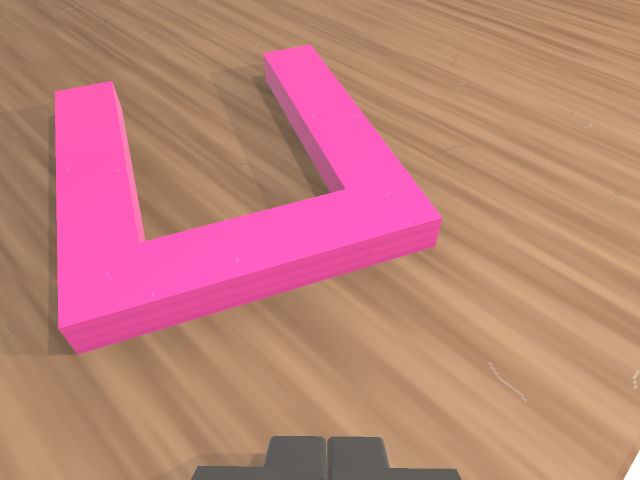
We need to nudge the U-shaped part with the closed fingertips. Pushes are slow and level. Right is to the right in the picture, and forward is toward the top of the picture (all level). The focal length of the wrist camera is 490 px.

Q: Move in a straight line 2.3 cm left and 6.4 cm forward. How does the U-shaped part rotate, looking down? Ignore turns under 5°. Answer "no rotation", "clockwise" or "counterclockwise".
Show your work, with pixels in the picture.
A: The push goes from (326, 455) to (251, 249).
In the picture, it goes mostly up.
The center of mass is at (230, 177). Projected to the push's height, it's at (231, 182).
The push's line passes through the center of mass.
Pushing up, through the center of mass, slides it with almost no turn.
Answer: no rotation
